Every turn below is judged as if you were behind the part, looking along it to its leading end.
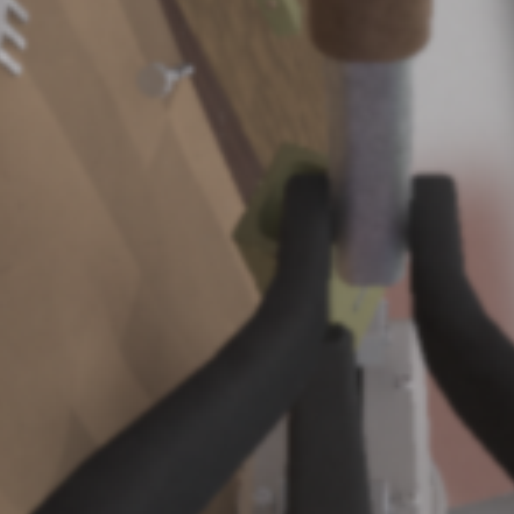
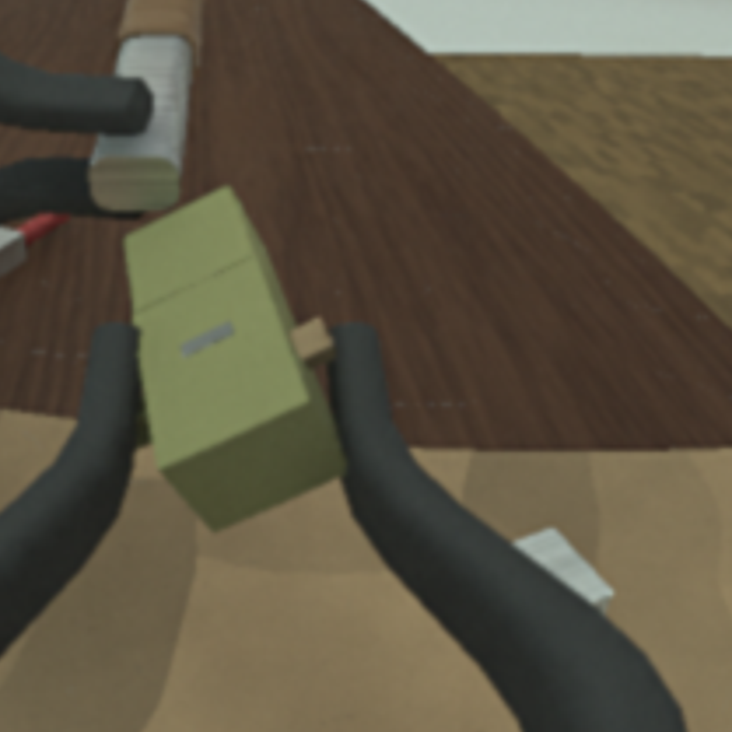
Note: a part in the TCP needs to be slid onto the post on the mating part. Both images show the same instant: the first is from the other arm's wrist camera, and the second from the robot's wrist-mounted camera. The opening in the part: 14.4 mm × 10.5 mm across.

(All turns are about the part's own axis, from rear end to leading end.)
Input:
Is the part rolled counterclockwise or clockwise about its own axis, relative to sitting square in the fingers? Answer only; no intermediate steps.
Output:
counterclockwise

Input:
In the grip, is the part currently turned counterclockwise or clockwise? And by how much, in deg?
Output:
counterclockwise, 25.1 degrees

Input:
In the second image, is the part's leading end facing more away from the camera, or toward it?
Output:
away
